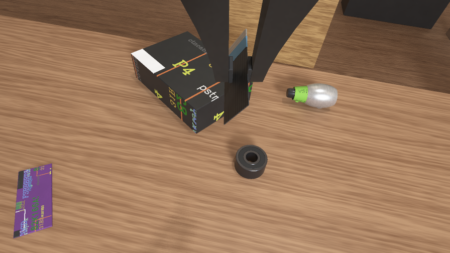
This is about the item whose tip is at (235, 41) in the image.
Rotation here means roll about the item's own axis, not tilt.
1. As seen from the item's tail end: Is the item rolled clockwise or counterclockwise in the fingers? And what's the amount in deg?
clockwise, 31°

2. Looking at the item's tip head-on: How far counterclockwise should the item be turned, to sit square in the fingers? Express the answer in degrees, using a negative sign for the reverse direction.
-31
